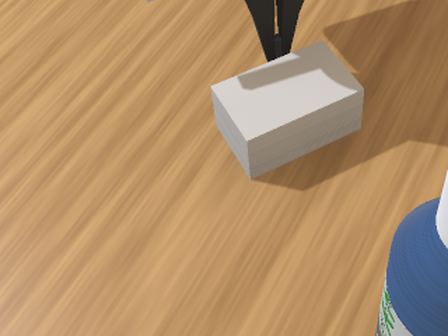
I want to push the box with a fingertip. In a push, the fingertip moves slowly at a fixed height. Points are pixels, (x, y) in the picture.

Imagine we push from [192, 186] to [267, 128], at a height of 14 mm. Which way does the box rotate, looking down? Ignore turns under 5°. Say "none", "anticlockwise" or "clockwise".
none
